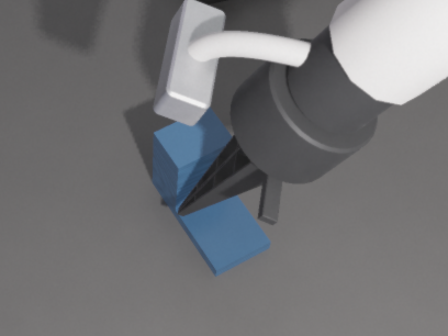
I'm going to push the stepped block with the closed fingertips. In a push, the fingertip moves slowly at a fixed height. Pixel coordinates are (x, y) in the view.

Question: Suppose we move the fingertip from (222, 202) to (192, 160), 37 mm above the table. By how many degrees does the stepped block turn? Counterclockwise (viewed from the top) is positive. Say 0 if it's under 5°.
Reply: 0
